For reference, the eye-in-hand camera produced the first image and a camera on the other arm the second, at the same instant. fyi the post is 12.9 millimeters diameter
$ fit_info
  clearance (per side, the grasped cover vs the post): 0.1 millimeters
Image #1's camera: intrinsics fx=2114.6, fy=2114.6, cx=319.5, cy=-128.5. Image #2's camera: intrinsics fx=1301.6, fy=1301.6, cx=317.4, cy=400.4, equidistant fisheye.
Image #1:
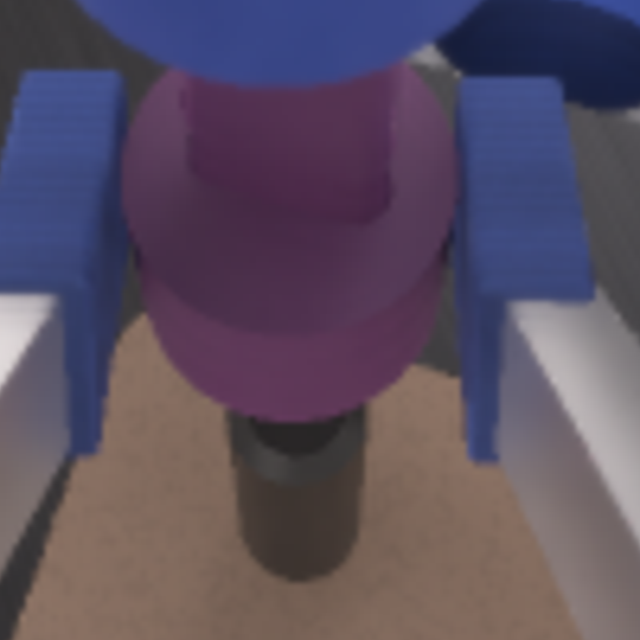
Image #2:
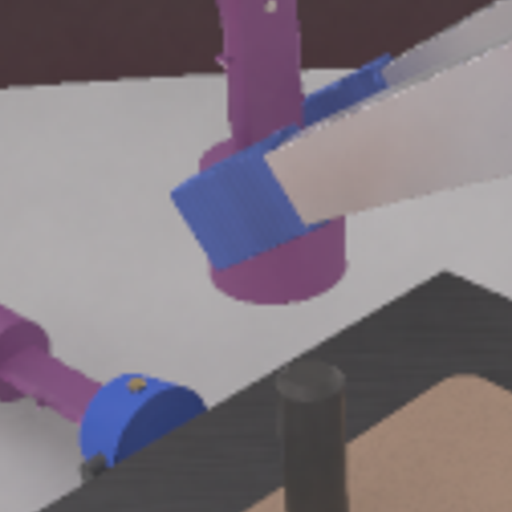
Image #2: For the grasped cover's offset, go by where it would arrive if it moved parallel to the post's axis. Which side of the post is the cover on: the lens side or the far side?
the far side
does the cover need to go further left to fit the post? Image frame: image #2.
no
